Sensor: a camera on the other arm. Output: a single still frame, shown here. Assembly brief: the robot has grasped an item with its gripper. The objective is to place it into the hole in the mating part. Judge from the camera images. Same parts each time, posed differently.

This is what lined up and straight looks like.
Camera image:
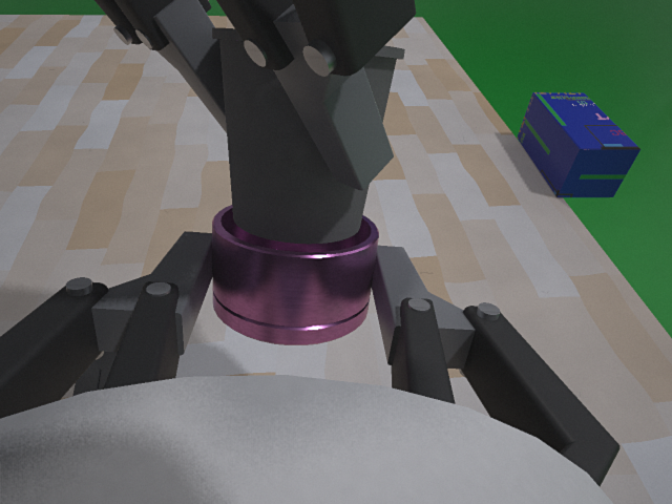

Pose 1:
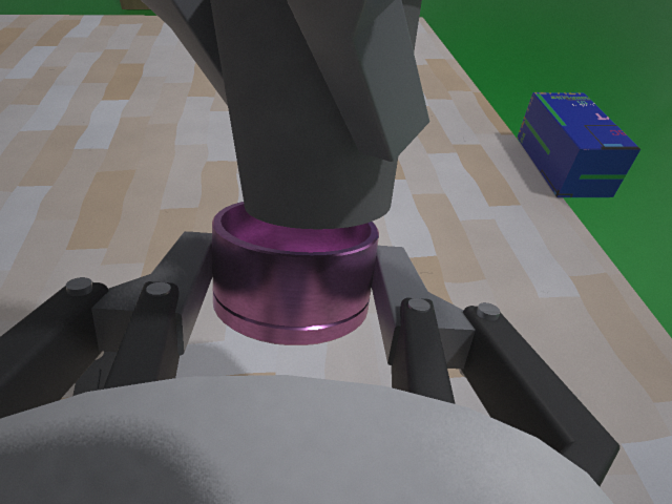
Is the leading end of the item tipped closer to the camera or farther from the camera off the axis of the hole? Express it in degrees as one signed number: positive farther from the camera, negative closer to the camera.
1
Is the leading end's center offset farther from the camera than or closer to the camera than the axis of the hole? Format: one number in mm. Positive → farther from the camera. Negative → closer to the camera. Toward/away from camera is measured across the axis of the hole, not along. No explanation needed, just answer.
-13.6
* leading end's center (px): [318, 202]
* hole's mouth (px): [297, 222]
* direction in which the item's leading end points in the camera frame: [-0.01, 0.91, 0.41]
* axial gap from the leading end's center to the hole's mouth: 9.9 mm

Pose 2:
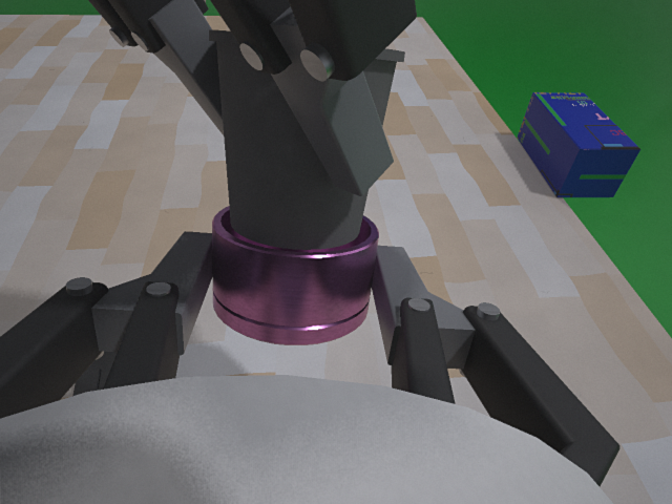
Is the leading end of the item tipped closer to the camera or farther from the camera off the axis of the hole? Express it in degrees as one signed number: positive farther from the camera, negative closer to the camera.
0
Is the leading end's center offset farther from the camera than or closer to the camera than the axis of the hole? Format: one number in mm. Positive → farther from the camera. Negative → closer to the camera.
-2.2
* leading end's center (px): [296, 224]
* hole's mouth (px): [297, 222]
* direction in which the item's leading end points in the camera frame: [-0.10, 0.91, 0.39]
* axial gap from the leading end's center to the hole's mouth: 0.2 mm

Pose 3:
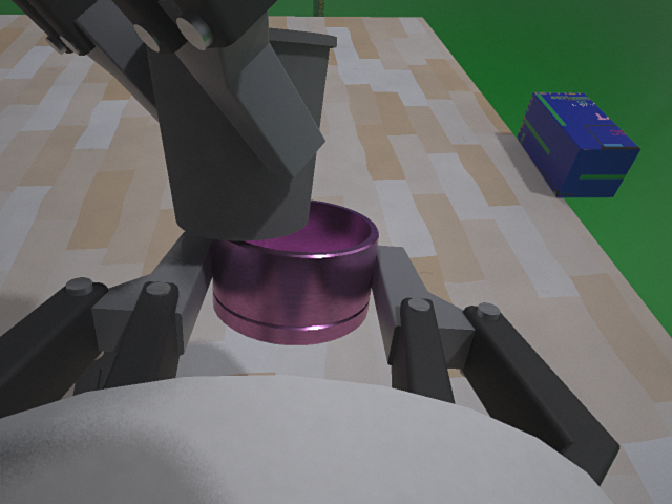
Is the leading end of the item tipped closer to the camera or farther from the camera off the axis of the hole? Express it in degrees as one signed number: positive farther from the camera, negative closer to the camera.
-1
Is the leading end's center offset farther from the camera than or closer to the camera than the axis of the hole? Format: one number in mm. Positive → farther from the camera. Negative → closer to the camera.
-1.0
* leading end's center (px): [243, 217]
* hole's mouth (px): [297, 222]
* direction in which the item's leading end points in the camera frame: [-0.06, 0.92, 0.38]
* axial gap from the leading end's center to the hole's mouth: 0.8 mm

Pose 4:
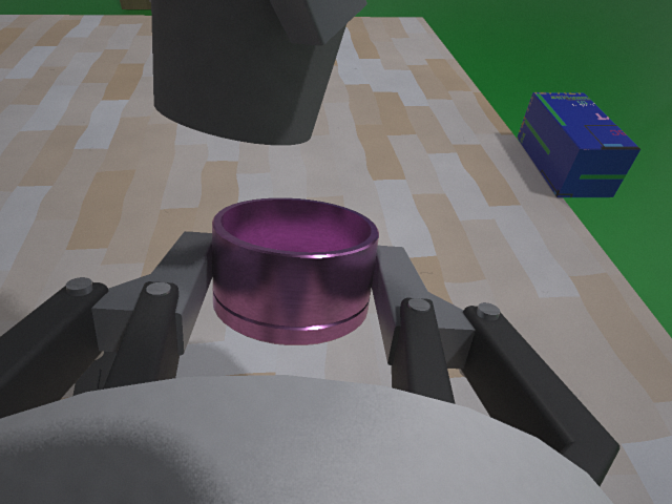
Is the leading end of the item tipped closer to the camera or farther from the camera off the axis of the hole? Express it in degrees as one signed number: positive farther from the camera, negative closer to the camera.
6
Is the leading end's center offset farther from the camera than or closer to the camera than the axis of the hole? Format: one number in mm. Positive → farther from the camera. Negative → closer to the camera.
-10.3
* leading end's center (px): [236, 117]
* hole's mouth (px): [297, 222]
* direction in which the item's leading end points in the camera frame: [-0.24, 0.86, 0.46]
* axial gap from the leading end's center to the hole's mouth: 26.3 mm

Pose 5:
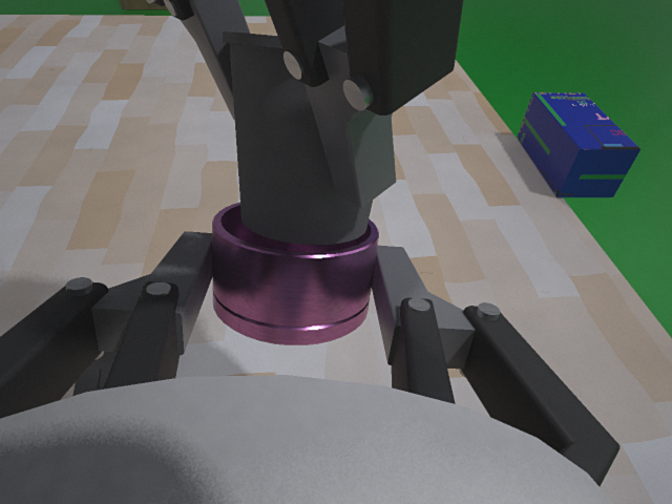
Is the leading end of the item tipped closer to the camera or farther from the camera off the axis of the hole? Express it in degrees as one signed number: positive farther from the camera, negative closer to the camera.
0
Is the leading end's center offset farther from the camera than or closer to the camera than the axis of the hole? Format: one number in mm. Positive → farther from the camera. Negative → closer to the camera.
1.0
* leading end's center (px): [304, 220]
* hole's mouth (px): [297, 222]
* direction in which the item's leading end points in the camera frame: [-0.10, 0.92, 0.39]
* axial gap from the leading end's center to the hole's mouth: 0.2 mm

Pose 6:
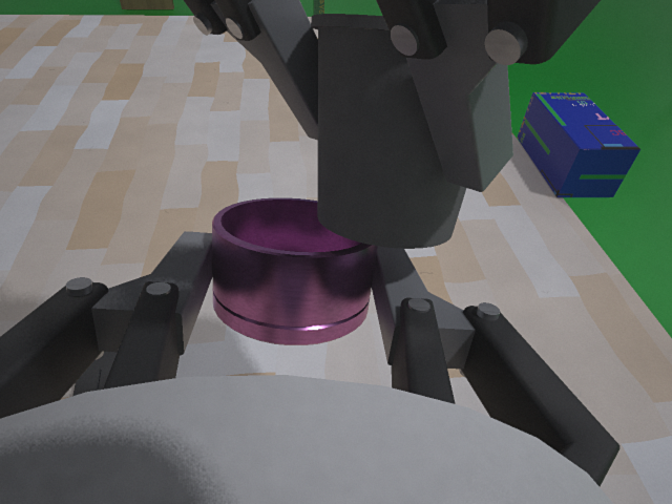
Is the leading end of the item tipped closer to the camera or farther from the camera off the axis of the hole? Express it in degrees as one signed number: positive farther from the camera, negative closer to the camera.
0
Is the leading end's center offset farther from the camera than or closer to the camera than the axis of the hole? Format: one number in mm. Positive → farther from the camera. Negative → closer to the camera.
-6.4
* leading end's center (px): [384, 222]
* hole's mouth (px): [297, 222]
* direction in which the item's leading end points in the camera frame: [-0.10, 0.91, 0.39]
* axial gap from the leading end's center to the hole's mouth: 4.8 mm

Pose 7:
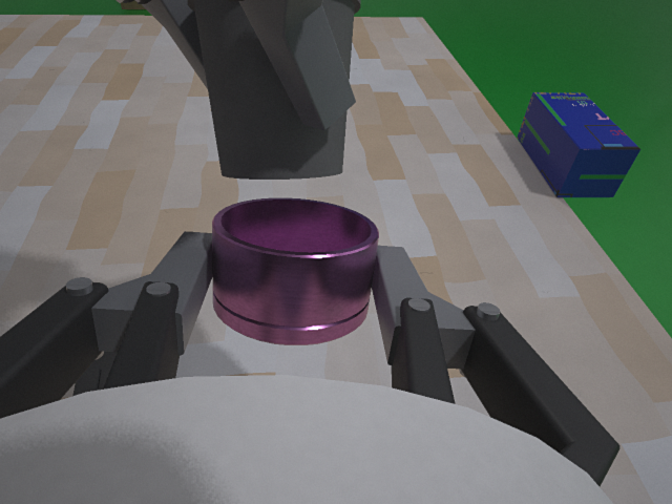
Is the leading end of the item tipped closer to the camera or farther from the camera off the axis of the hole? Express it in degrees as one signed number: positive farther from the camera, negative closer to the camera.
-8
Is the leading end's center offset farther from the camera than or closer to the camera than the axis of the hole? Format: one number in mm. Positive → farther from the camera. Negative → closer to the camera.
11.0
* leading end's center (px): [282, 172]
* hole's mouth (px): [297, 222]
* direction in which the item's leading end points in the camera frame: [0.01, 0.96, 0.26]
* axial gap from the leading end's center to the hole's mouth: 9.9 mm
